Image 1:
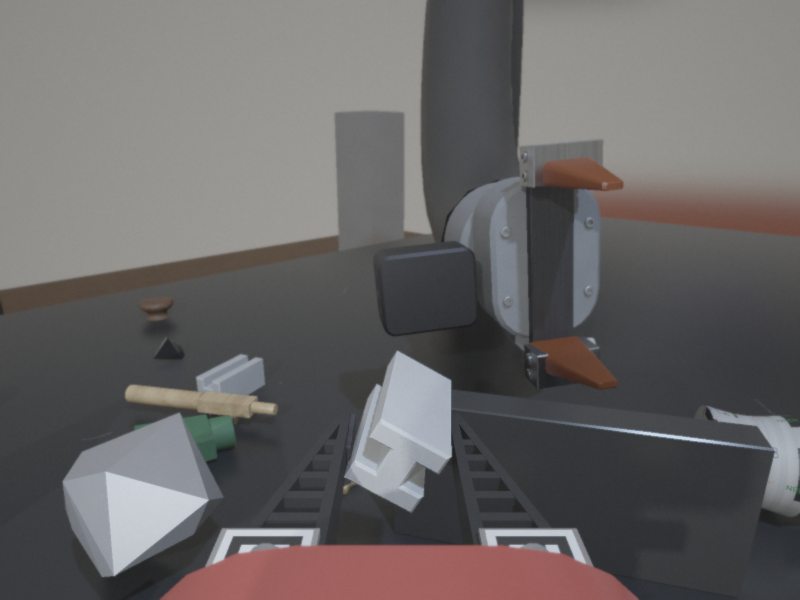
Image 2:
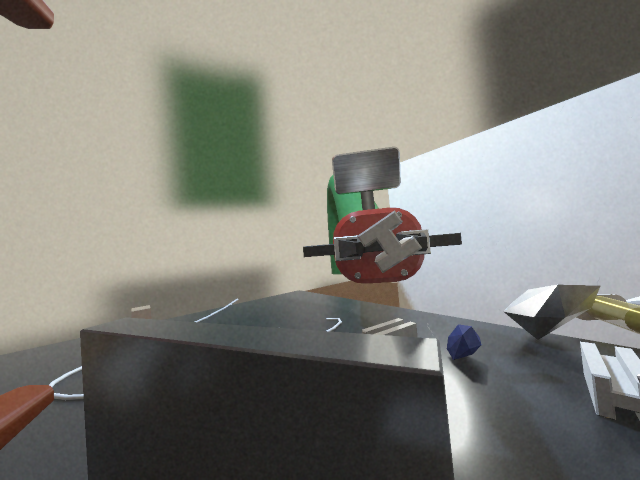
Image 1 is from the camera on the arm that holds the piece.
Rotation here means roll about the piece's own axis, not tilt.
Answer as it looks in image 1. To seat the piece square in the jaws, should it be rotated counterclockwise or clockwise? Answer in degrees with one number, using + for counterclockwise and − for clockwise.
29

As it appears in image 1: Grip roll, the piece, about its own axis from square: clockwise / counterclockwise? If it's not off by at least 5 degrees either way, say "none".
clockwise
